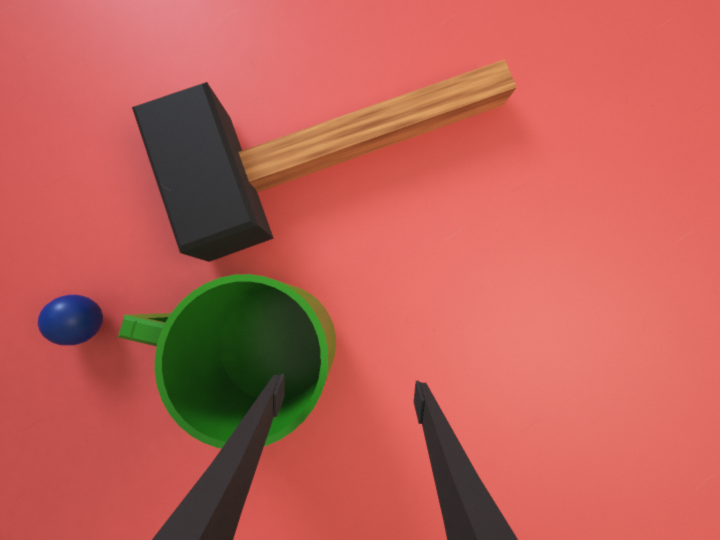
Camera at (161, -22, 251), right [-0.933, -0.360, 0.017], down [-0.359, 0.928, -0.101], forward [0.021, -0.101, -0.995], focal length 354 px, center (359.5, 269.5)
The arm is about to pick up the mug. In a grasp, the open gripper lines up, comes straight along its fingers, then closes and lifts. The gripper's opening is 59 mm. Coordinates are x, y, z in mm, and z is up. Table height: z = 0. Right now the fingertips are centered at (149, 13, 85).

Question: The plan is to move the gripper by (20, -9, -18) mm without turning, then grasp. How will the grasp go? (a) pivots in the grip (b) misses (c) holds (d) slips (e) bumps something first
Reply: c

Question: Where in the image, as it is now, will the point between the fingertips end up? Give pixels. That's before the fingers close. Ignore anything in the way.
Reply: (318, 348)

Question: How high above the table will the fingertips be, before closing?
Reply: 67 mm
